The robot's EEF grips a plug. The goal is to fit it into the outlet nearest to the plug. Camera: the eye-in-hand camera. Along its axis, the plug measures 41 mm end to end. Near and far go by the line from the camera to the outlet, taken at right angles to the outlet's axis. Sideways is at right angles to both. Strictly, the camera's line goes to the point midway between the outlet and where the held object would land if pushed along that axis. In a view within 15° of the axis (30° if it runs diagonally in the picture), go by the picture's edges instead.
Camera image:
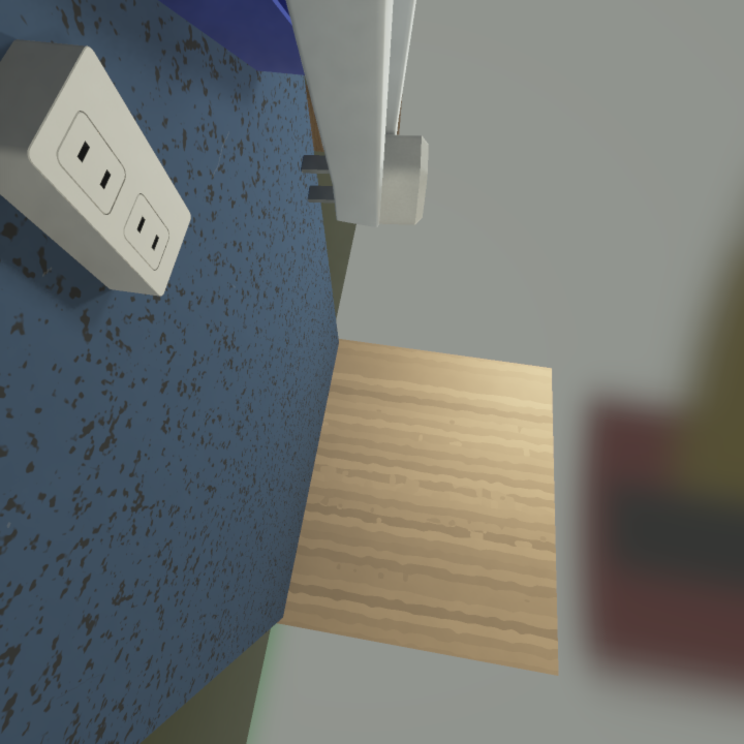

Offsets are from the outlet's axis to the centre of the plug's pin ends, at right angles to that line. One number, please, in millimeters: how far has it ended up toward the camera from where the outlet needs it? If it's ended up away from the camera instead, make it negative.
+5.9 mm
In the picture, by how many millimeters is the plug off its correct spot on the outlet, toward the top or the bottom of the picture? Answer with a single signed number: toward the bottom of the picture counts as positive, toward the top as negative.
-3.5 mm
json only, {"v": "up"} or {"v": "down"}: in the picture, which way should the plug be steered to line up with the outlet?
{"v": "down"}
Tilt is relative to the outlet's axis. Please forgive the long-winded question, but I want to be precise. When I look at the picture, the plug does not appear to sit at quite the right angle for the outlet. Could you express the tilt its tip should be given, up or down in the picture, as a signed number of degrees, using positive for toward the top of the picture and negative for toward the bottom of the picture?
+5°
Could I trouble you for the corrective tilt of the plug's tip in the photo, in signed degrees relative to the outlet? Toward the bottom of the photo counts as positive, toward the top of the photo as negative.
-5°
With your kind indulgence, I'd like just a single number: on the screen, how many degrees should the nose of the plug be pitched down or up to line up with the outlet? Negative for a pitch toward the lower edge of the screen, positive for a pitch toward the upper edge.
+5°
